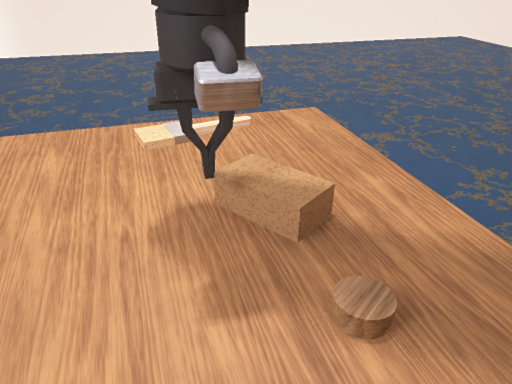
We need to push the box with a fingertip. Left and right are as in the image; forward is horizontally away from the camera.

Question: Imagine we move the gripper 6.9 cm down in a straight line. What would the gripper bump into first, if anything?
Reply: The table
